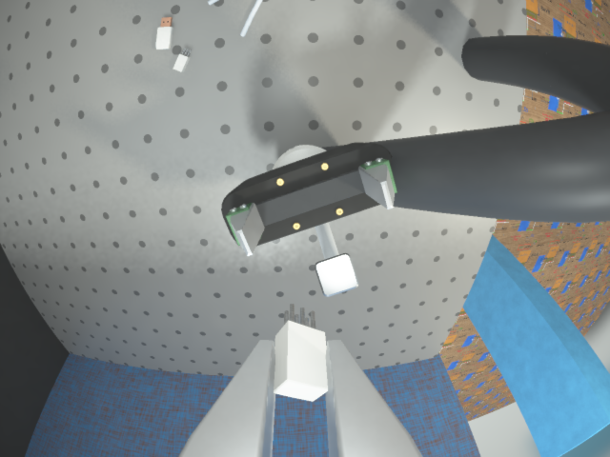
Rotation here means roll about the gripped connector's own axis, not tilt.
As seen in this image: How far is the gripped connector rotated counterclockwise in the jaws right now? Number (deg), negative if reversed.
-29
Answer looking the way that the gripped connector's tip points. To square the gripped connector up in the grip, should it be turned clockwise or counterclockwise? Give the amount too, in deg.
counterclockwise, 29 degrees
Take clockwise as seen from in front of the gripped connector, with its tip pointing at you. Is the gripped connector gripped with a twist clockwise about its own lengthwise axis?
no
